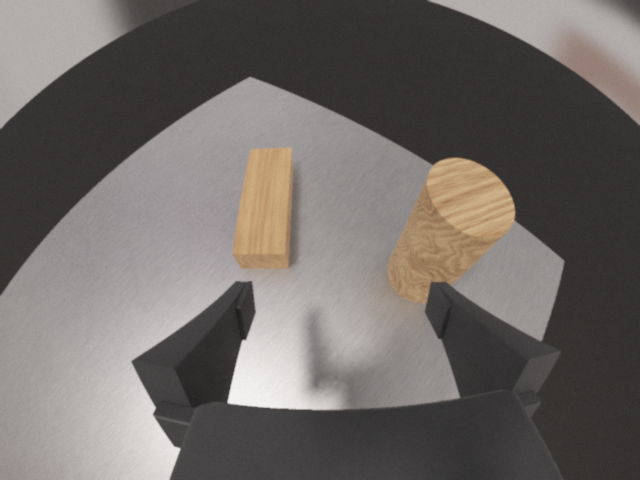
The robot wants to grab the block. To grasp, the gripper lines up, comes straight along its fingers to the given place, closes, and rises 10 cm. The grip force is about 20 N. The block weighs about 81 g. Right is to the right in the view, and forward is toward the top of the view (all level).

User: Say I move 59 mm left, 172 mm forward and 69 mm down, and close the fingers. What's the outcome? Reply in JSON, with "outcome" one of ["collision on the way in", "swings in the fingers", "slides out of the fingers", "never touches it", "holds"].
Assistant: {"outcome": "holds"}

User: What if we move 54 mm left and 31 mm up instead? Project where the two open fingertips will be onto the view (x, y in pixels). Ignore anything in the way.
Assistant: (122, 266) and (313, 273)

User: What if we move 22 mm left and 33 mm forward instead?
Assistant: (220, 236) and (377, 237)
